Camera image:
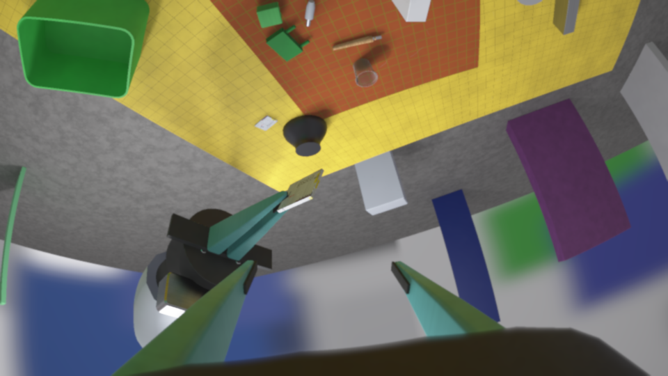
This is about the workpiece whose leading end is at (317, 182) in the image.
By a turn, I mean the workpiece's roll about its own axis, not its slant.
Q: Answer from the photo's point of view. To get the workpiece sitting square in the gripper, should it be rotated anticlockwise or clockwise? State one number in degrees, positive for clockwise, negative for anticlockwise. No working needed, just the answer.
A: -18
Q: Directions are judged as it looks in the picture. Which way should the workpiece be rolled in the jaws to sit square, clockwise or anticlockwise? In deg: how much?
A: anticlockwise, 18°
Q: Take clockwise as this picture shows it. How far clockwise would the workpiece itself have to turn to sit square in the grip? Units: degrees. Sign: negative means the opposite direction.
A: -18
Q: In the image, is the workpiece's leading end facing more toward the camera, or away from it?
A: toward
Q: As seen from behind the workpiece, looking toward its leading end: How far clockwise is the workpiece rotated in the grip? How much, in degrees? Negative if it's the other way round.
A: -18
